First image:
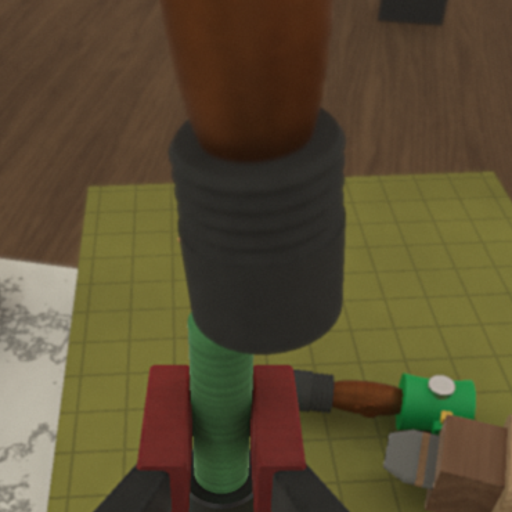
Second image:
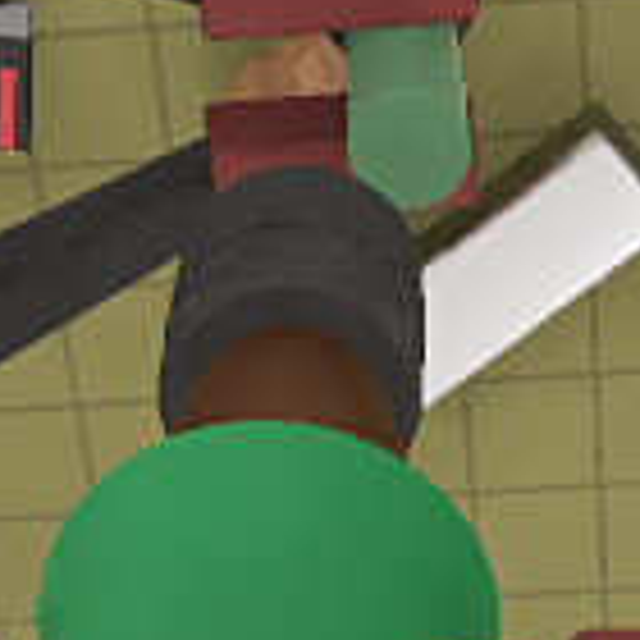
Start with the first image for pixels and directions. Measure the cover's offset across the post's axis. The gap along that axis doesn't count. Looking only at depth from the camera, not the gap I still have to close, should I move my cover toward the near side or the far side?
Toward the far side.
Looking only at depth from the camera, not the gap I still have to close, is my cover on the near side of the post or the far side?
It's on the near side.
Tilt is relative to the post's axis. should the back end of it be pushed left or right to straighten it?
right
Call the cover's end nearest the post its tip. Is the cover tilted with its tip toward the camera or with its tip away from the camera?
It's tilted 2° with its tip away from the camera.
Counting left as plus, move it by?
6.2 mm
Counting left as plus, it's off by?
-6.2 mm
